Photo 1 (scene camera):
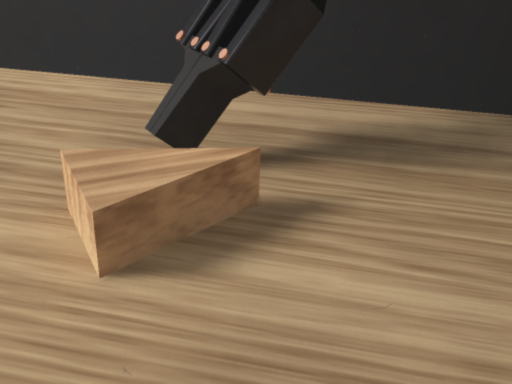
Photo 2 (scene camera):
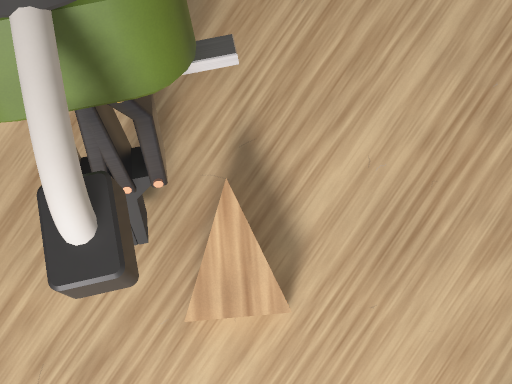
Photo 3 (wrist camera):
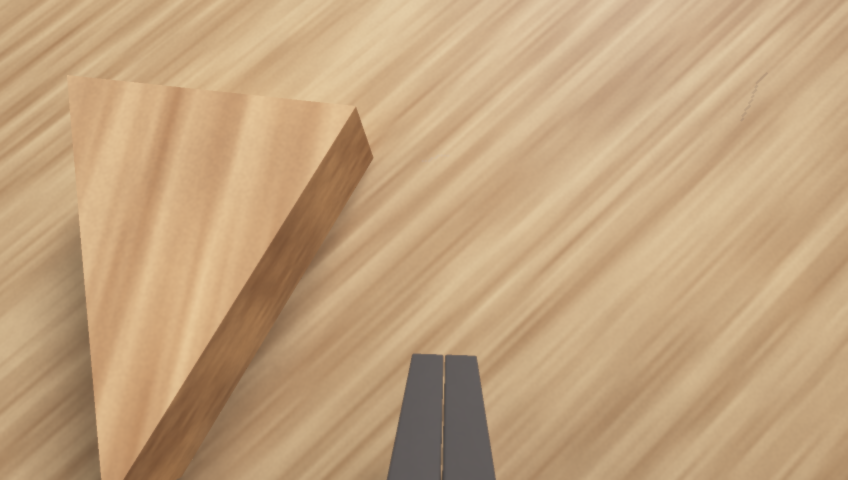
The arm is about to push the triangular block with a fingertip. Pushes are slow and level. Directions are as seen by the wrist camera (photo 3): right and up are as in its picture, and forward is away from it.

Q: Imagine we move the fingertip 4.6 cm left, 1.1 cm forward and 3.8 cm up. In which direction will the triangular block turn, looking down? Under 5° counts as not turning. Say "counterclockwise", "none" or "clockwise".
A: counterclockwise

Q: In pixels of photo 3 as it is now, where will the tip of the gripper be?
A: (207, 194)

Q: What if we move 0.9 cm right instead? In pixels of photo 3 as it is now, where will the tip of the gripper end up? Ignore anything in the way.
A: (493, 404)

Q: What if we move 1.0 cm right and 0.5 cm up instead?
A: (498, 376)

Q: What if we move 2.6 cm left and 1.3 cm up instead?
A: (297, 329)
